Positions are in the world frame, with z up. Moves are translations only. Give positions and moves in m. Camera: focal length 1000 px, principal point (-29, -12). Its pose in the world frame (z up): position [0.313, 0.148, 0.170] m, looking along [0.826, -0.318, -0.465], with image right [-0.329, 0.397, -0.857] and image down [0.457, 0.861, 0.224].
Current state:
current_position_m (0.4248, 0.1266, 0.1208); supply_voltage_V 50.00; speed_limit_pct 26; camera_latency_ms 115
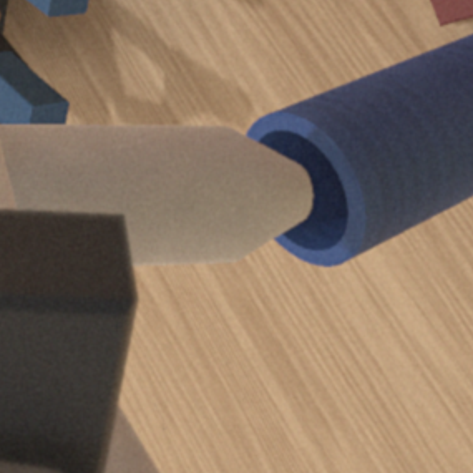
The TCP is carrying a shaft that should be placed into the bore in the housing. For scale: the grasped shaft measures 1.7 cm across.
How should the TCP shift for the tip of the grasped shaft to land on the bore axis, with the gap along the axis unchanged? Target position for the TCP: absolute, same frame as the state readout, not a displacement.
(0.4329, 0.1263, 0.1208)
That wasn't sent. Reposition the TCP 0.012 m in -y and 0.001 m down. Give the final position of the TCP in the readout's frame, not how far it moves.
(0.4248, 0.1146, 0.1198)
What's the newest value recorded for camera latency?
115 ms
